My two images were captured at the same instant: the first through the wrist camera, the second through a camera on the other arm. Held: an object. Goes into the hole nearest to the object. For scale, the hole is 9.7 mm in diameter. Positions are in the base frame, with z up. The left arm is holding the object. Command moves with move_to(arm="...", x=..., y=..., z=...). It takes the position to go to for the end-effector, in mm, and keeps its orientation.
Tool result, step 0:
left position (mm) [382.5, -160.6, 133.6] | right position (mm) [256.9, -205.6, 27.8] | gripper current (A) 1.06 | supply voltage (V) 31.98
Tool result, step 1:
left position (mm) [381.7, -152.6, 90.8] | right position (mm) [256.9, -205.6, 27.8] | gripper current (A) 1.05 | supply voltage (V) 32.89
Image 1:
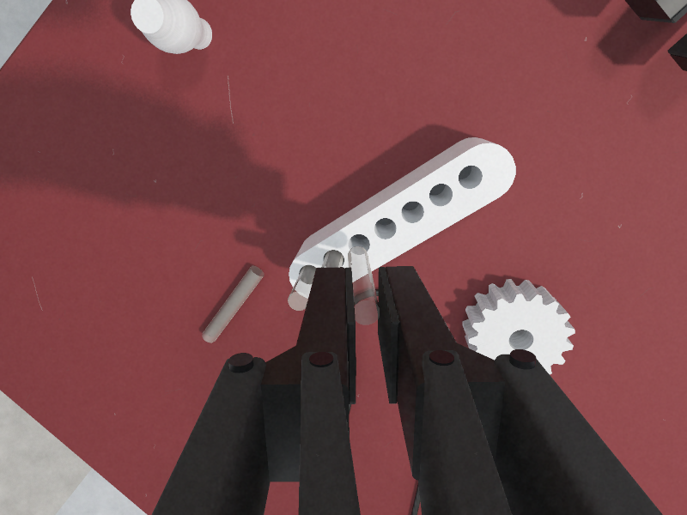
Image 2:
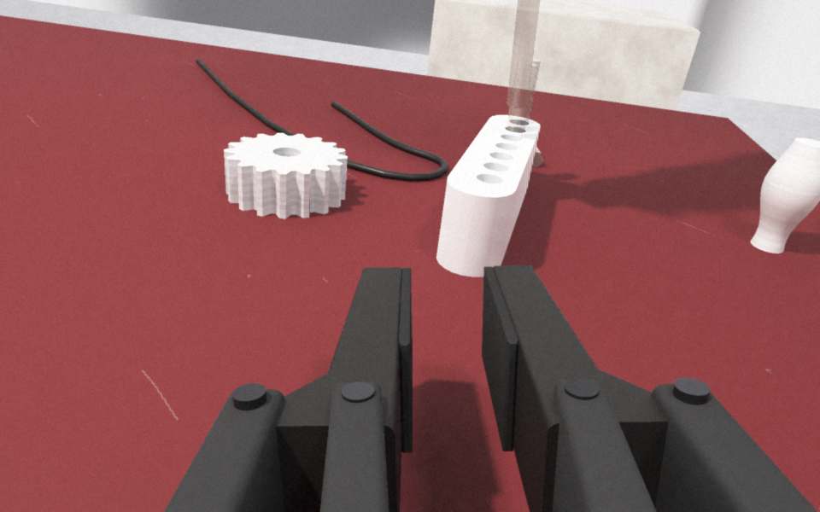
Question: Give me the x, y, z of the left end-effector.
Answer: [381.7, -152.6, 90.8]

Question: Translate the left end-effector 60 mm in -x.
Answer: move_to(arm="left", x=321.7, y=-152.6, z=90.8)
